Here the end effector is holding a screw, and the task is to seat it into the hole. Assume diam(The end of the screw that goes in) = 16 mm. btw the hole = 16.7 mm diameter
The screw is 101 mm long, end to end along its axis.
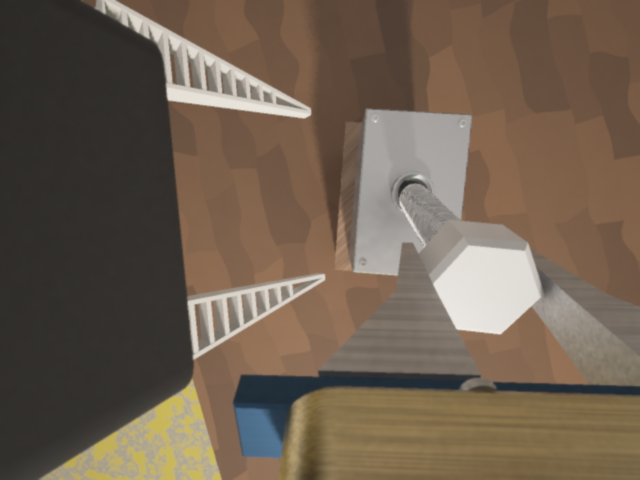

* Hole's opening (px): [413, 192]
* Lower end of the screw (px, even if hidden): [414, 198]
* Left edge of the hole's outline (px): [398, 192]
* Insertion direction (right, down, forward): [0.05, -0.07, 1.00]

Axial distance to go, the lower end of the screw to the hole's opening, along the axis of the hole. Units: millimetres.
Unclear when looking along the axis: probably 0 to 20 mm. A look from the side would help.
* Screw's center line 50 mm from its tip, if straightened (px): [444, 191]
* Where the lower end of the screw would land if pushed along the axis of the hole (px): [410, 199]

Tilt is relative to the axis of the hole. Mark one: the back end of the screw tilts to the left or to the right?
left

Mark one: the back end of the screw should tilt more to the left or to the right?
right

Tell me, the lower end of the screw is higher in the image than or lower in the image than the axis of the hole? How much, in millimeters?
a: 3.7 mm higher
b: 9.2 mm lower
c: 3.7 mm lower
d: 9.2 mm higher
c

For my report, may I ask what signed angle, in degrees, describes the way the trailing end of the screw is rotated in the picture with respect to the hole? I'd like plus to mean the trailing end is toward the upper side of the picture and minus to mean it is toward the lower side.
-15°
